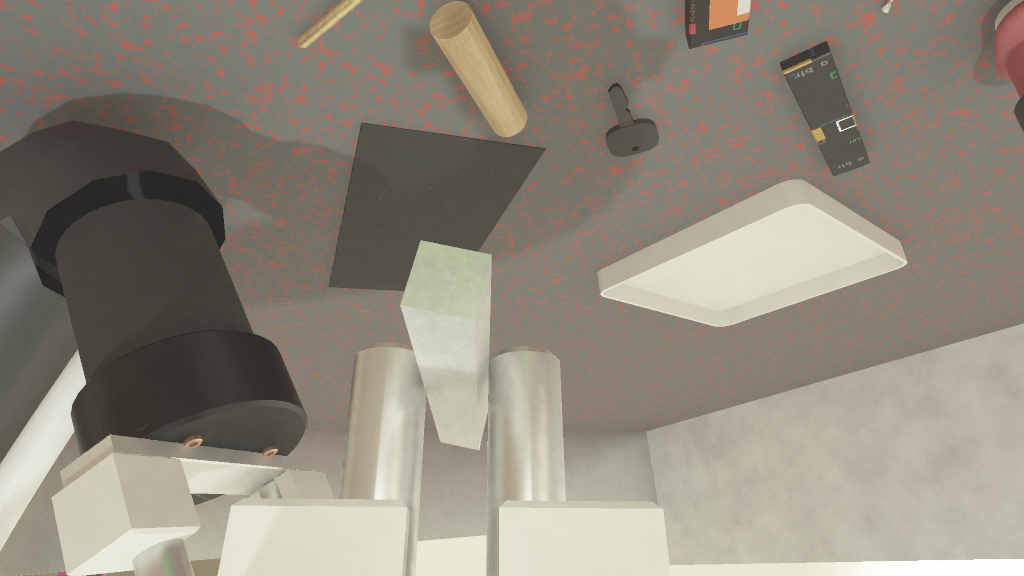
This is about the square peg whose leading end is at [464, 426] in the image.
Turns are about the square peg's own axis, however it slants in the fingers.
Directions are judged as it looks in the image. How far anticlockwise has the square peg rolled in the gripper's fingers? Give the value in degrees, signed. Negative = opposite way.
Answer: -12
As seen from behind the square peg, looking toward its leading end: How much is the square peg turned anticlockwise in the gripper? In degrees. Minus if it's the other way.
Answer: -12
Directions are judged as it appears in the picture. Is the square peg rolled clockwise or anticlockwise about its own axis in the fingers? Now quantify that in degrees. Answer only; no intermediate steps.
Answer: clockwise, 12°
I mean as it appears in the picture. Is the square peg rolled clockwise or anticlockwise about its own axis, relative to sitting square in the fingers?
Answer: clockwise
